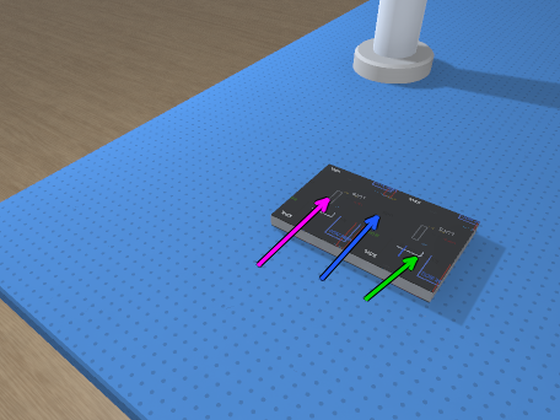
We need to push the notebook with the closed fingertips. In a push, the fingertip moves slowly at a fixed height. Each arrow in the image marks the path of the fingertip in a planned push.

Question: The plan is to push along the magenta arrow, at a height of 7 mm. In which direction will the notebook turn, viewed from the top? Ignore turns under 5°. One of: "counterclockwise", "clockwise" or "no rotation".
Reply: clockwise
